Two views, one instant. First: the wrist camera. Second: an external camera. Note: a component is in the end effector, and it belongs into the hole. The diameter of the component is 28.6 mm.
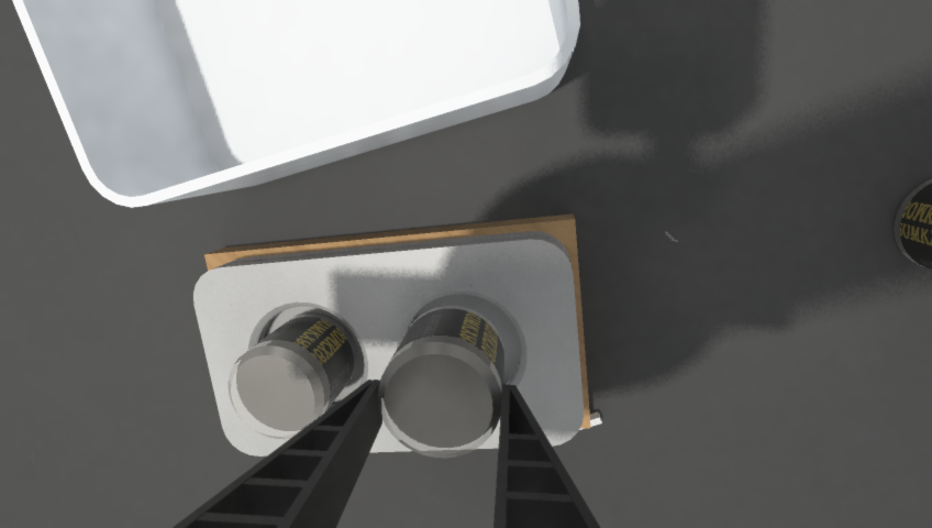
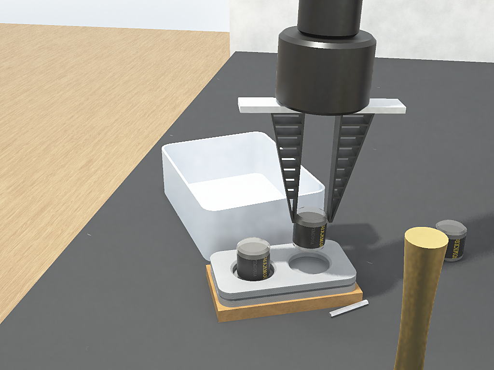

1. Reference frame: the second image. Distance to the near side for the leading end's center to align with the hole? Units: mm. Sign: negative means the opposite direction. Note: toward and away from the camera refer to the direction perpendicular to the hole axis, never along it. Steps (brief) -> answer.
The second image: leading end at x=308, y=245, hole at x=309, y=261
The first image: leading end at x=453, y=352, hole at x=461, y=353
Let g be the gap along the axis, d the offset away from the second image's camera, and s the offset to the right in the second image
s ≈ -1.3 mm
In the second image it looks 14.4 mm out along the axis: 0.84 g + 0.54 d = 14.4
In the first image it looks 0.5 mm out along the axis: 0.4 g - 0.91 d - 0.12 s = 0.5
Solving: g = 13.6 mm, d = 5.6 mm
=> 5.6
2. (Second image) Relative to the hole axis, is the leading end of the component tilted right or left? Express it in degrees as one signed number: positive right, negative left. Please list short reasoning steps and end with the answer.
Leading end at x=308, y=245
30 mm back along its center line: x=311, y=214
If it were straight, that would be at x=309, y=215
The difference has a component of 1.4 px right
At about 1.17 px/mm, that's 1.4 / 1.17 = 1.2 mm
Its rear end leans asin(1.2 / 30) = 2° that way, so its leading end points left
=> -2
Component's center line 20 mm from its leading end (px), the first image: x=444, y=382
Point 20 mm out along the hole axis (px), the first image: x=450, y=381
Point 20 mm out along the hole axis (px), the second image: x=309, y=242
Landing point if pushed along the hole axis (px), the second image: x=307, y=258
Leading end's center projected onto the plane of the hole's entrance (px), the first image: x=460, y=335
